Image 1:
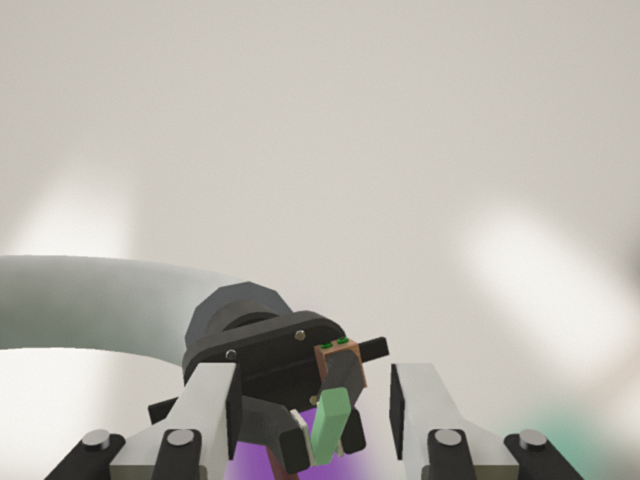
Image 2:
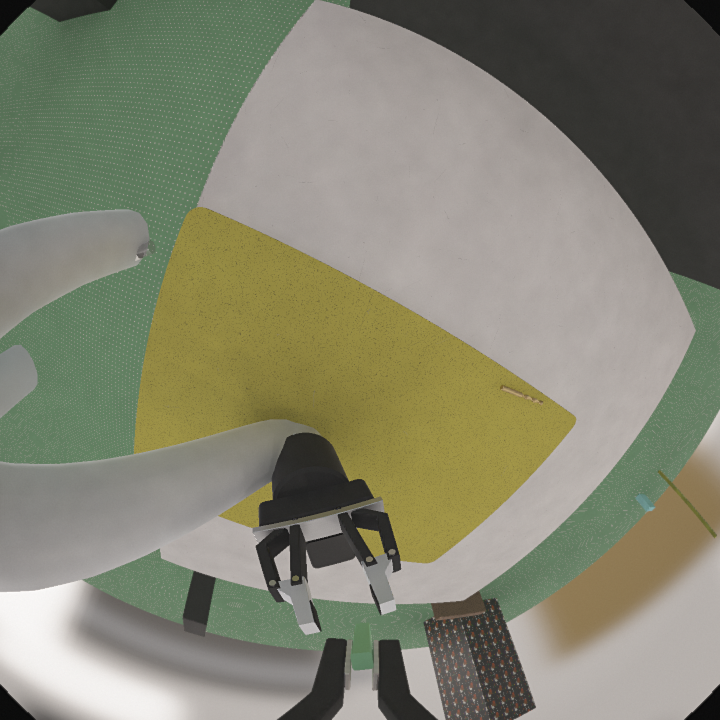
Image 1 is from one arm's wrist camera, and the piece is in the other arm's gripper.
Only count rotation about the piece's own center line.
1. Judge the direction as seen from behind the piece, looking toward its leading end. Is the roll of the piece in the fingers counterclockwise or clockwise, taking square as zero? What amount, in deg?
counterclockwise, 9°
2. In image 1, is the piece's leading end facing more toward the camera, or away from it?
toward
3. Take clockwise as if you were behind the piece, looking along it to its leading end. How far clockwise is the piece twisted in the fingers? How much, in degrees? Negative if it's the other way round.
-9
